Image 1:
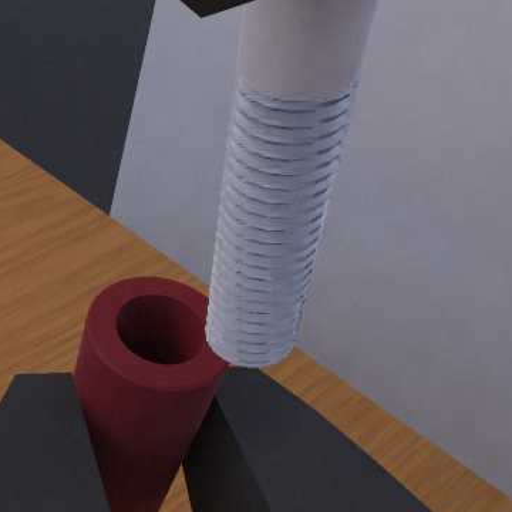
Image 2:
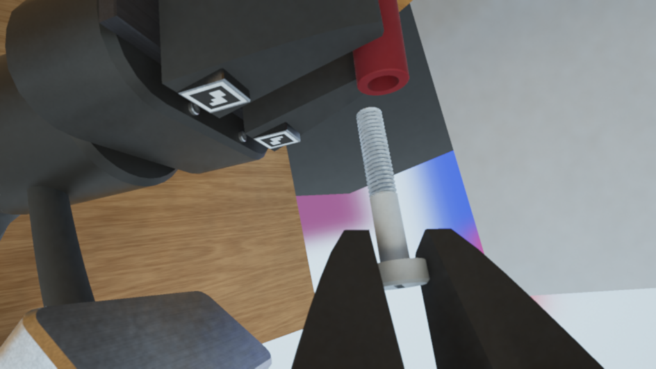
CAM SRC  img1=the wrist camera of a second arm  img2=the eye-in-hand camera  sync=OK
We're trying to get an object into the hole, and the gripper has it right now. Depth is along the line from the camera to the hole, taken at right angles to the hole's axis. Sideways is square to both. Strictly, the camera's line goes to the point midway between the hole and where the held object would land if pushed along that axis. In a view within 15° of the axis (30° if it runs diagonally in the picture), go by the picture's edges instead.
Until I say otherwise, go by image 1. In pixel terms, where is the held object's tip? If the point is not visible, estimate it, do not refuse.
(248,336)
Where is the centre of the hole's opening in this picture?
(160,328)
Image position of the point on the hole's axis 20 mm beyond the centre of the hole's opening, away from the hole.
(201,211)
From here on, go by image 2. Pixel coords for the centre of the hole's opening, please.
(383,83)
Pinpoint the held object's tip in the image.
(368,114)
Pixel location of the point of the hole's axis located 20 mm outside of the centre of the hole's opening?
(390,135)
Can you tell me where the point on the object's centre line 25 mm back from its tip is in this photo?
(379,173)
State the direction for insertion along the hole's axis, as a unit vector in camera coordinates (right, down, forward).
[-0.10, -0.97, 0.20]
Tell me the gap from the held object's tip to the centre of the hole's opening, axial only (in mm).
7.4
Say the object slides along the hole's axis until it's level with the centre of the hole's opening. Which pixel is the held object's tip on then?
(366,96)
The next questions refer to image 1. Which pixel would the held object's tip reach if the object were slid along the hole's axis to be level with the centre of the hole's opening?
(230,374)
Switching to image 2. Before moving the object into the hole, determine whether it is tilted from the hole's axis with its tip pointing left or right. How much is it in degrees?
3° left
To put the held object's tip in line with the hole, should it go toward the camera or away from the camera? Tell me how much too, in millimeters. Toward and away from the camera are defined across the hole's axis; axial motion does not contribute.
7.6 mm toward
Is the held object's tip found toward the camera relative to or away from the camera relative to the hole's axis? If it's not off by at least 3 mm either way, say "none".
Away
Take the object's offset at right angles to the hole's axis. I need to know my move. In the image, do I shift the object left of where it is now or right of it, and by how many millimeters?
Right of it, 6.8 mm
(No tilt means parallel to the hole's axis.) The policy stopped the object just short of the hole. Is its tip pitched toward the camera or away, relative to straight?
Its tip is pitched away from the camera.
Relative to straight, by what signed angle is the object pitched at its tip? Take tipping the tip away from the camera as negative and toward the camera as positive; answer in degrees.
-10°
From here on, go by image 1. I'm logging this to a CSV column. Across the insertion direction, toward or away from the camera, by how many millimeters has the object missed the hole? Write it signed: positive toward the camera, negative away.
2.8
